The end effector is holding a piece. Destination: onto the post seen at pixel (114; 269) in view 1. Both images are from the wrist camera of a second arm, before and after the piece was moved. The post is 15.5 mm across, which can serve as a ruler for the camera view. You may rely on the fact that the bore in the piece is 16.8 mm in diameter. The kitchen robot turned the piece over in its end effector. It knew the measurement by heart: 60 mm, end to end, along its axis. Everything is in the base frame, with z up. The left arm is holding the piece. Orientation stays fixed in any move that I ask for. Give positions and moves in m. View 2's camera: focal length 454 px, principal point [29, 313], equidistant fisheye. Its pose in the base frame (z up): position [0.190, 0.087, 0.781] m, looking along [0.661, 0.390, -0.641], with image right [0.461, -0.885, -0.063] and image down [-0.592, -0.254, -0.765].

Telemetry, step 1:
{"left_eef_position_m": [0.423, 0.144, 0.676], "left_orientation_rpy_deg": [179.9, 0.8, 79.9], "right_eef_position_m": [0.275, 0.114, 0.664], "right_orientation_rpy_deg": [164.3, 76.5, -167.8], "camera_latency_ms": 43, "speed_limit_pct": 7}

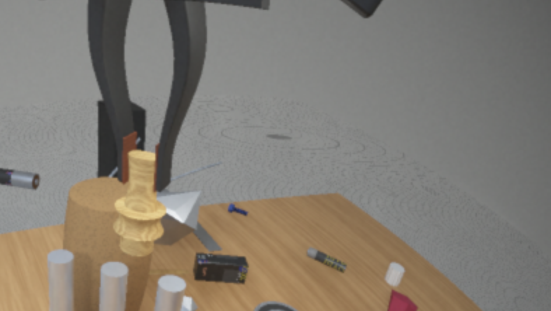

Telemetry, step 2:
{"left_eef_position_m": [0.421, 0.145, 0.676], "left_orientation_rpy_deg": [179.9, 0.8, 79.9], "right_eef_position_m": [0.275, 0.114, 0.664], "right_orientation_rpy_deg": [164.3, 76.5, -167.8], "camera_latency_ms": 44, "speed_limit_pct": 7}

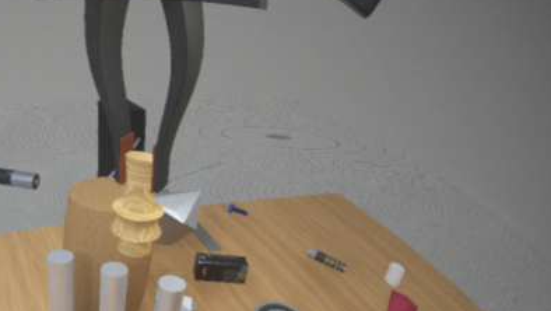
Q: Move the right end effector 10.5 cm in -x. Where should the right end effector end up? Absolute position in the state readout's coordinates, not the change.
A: [0.170, 0.114, 0.664]
